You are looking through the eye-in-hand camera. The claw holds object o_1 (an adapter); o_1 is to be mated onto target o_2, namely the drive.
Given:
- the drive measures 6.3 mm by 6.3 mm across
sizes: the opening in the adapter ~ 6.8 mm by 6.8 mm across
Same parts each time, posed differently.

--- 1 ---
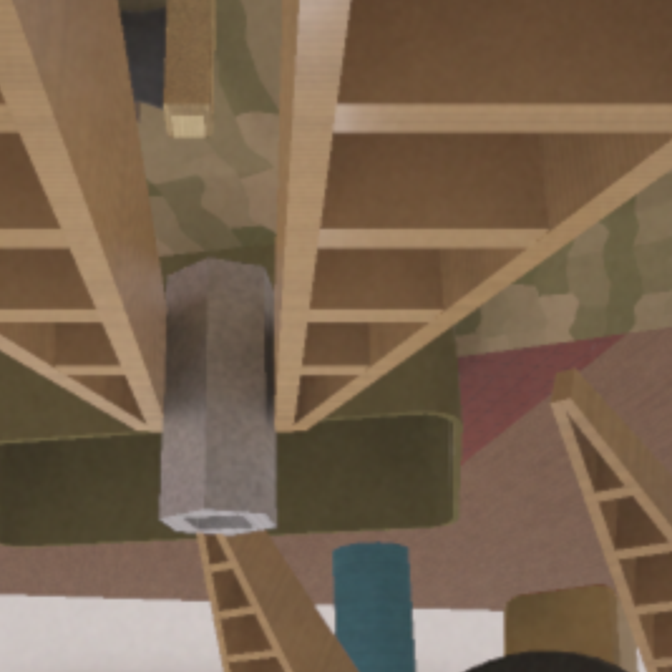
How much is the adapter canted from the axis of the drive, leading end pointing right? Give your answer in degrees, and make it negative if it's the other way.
-0.3

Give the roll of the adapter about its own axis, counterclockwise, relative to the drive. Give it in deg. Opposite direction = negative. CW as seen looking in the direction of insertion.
+10.9

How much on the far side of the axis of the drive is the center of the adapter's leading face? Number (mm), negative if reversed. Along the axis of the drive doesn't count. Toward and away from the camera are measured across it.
-5.8

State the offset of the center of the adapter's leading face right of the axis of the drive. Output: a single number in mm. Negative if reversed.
+4.7
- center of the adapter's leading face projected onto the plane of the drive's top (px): (224, 98)

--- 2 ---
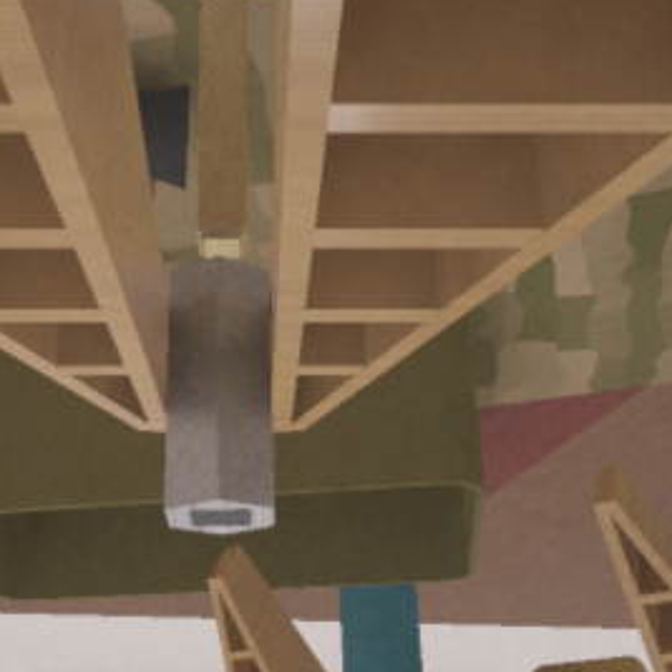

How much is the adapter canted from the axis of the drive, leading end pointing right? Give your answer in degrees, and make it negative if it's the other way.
-0.5

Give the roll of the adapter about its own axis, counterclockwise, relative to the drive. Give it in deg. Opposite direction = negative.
0.0

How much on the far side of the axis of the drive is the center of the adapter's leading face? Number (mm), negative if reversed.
-3.5

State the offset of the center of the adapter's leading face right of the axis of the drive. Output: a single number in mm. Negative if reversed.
-0.2
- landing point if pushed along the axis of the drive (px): (221, 233)

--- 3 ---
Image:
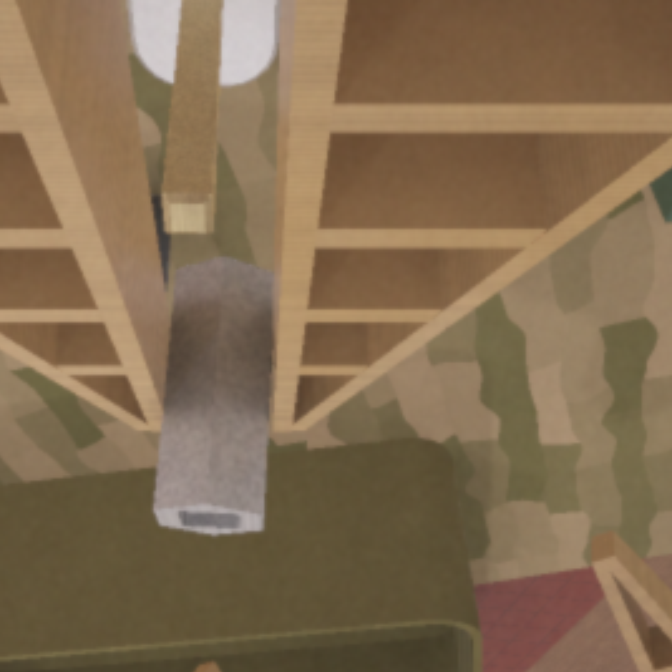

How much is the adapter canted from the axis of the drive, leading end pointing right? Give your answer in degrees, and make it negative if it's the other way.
+1.6

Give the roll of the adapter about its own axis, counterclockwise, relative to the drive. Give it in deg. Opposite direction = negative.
+0.4

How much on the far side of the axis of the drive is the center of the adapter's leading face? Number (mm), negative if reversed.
+0.6

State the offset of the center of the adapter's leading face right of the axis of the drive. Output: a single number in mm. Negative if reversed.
+5.2
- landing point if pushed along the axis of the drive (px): (228, 224)

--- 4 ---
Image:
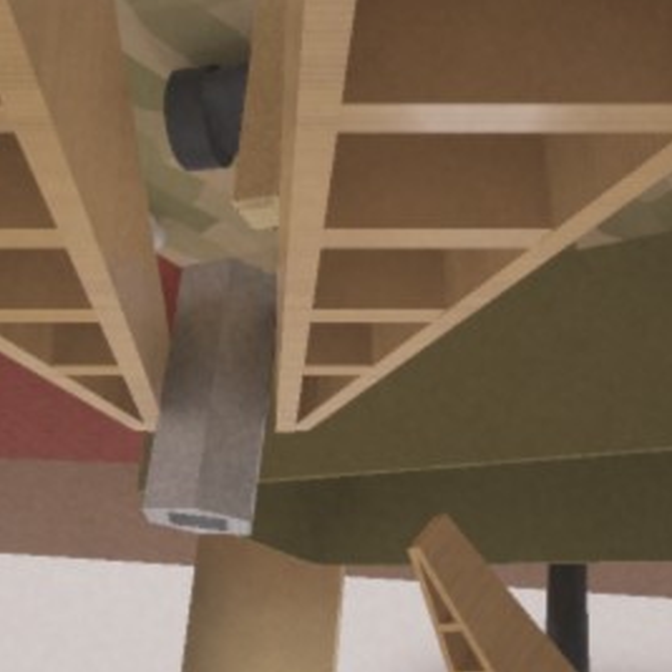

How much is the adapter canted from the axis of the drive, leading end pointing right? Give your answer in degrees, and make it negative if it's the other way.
+1.2

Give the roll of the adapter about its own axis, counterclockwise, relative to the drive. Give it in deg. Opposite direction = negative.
-23.5

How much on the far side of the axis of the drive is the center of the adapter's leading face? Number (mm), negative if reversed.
-4.1

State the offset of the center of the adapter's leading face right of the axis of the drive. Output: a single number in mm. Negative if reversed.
-2.5
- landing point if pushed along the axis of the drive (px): (244, 198)

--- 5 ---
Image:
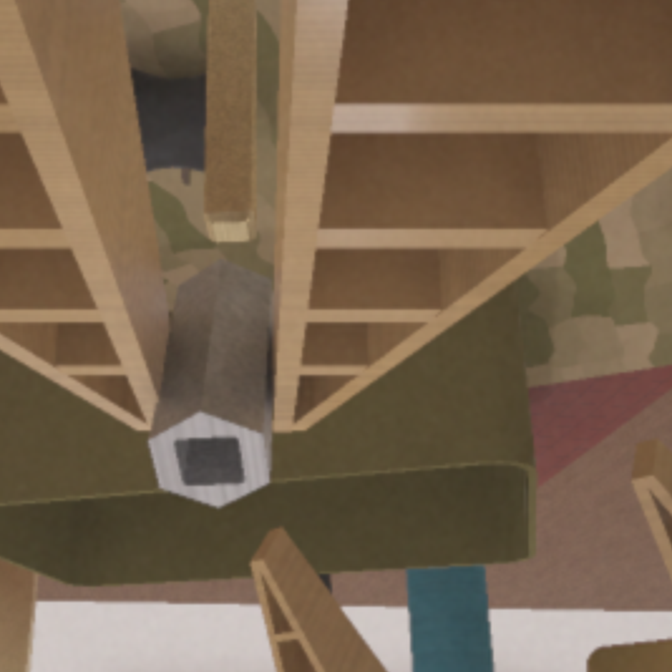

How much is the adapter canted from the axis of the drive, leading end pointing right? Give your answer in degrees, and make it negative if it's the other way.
+3.2

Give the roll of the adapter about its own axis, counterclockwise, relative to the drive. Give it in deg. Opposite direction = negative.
+1.6

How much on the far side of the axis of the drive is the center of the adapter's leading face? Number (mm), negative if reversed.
+1.6

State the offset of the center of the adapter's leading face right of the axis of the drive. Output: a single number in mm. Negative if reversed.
-0.3
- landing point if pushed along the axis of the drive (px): (228, 239)

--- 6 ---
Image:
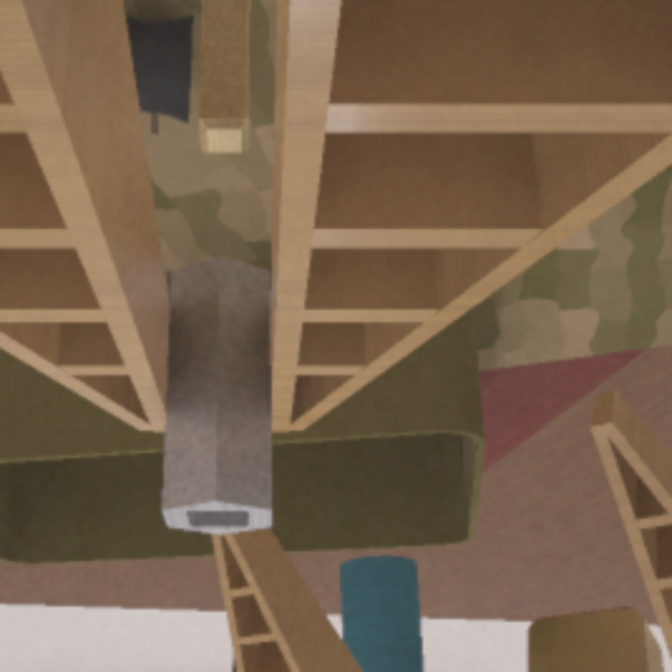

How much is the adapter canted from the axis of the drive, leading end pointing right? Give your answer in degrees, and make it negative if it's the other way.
0.0

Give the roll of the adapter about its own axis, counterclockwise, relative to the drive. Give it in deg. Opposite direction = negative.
0.0

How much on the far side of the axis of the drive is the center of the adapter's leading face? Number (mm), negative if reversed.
0.0

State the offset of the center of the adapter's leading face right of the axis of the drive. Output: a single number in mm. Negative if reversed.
0.0
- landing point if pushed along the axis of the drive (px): (224, 141)

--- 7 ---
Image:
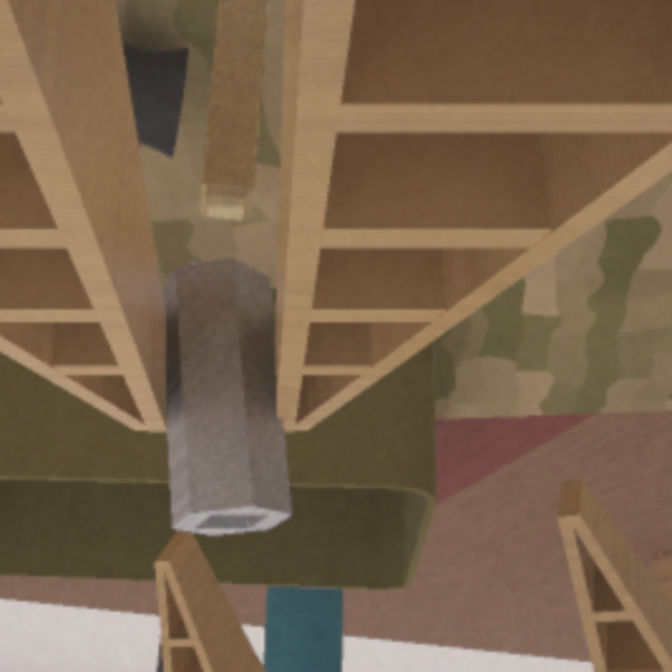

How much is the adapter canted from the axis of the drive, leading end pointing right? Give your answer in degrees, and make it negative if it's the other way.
-8.1

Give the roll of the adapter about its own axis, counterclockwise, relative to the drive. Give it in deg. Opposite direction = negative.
-14.8

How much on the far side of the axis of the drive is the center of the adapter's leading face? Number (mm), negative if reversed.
+2.4

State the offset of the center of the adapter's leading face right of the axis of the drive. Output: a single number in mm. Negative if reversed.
-0.7
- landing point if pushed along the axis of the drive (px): (219, 218)

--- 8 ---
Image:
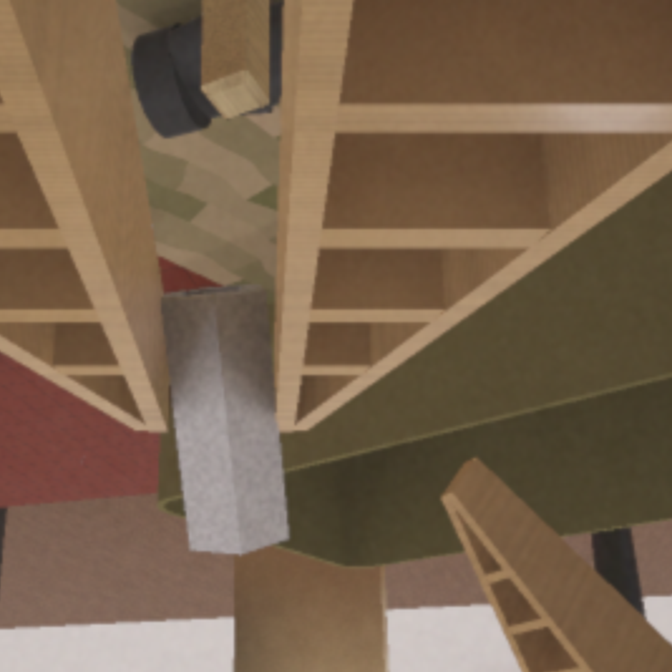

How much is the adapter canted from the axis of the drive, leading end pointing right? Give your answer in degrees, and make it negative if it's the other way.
-6.9

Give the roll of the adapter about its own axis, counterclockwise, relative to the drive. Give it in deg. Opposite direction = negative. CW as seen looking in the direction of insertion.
-29.6

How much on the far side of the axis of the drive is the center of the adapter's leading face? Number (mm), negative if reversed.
+2.5

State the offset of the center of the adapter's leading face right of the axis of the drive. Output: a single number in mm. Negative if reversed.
-2.4
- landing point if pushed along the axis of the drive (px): (215, 115)
